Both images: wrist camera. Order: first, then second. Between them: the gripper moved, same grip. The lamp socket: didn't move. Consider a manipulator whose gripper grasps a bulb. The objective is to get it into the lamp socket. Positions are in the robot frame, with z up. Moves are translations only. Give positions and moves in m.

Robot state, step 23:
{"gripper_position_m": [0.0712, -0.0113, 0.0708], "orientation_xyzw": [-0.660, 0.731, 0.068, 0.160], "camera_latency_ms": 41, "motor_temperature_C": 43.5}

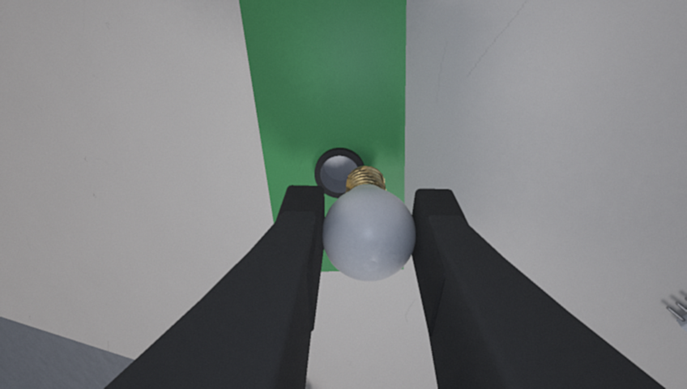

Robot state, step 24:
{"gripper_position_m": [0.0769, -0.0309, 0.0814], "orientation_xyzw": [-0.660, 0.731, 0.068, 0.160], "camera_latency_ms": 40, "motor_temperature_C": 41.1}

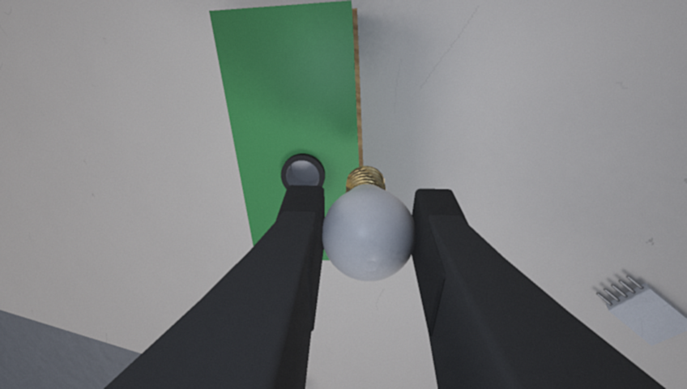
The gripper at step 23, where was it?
[0.0712, -0.0113, 0.0708]
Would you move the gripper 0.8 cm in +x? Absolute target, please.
[0.0849, -0.0309, 0.0814]
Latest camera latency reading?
40 ms
